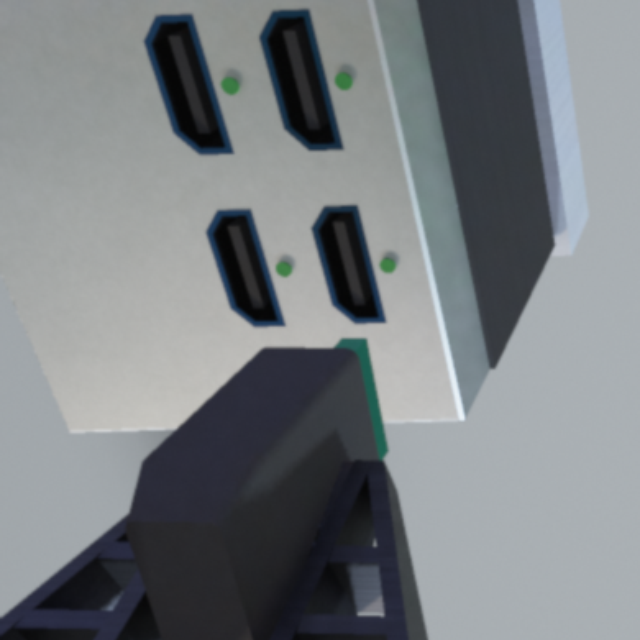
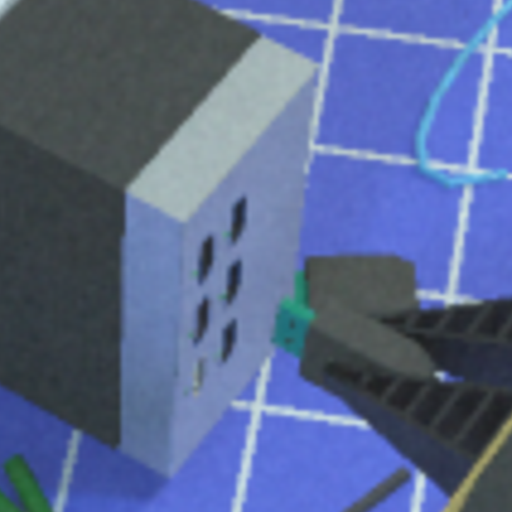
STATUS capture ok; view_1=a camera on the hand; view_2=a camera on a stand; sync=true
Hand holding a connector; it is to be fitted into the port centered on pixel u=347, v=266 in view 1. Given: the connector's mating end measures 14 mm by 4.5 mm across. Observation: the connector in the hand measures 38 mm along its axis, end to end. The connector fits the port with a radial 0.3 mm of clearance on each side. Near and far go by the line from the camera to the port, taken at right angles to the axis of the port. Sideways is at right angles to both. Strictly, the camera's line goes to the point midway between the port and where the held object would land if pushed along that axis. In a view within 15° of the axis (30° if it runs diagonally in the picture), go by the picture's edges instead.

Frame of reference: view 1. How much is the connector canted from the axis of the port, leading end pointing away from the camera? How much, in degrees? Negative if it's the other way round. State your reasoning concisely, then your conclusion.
If it were straight, the connector would be seen about 35° from end-on
It's seen about 34° from end-on
Its back end leans 35 - 34 = 1° nearer to the camera, so its leading end points further from the camera
Answer: 1
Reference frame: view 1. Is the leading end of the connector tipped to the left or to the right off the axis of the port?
right
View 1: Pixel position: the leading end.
(358, 394)
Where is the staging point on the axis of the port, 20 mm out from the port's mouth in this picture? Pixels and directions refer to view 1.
(287, 334)
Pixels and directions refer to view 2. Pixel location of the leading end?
(279, 317)
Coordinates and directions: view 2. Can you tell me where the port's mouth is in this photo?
(206, 258)
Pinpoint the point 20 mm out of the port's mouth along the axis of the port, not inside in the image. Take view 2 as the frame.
(279, 297)
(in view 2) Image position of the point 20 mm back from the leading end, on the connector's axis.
(355, 359)
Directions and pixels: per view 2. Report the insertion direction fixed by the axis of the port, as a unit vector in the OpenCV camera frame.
[-0.82, -0.50, 0.29]
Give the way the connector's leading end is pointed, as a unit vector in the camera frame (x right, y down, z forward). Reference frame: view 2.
[-0.83, -0.51, 0.25]
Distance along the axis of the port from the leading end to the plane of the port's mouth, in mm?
25.0 mm
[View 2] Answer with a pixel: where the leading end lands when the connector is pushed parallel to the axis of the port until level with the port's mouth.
(186, 267)
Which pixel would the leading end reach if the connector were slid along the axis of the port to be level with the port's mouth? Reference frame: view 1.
(421, 302)
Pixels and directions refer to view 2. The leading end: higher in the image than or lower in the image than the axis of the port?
lower
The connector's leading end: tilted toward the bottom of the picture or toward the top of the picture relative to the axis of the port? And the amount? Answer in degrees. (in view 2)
up, 1°
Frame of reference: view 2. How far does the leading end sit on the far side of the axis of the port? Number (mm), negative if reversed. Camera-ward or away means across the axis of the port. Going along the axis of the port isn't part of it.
-9.2
